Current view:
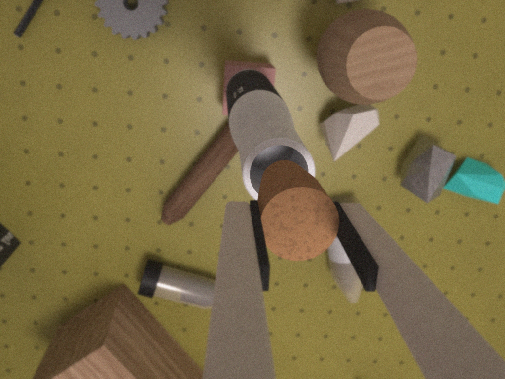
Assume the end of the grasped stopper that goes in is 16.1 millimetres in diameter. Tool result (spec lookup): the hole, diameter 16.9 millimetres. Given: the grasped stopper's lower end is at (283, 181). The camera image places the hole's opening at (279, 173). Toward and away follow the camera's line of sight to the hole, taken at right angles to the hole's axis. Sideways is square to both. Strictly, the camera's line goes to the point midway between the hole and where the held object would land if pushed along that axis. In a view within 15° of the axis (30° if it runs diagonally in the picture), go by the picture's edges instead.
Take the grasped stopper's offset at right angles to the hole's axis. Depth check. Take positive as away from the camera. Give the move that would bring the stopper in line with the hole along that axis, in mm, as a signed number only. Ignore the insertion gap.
+0.7

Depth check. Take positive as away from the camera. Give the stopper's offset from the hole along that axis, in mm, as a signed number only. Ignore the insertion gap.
-0.7

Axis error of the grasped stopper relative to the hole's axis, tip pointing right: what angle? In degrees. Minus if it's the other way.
0.1

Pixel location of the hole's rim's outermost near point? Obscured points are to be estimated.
(269, 147)

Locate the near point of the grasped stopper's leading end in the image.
(276, 161)

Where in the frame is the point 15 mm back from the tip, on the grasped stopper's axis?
(291, 201)

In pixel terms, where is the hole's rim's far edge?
(288, 199)

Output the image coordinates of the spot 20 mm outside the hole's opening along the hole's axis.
(288, 198)

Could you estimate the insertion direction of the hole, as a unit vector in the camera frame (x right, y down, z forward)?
[-0.06, -0.34, 0.94]

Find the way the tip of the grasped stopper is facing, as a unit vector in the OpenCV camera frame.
[-0.06, -0.33, 0.94]

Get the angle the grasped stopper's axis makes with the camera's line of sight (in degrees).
19.5

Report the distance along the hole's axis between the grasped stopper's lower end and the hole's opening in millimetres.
9.5 mm

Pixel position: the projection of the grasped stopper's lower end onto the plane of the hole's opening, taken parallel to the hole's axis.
(279, 171)

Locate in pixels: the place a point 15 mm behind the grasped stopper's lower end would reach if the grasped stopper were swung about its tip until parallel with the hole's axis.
(291, 202)
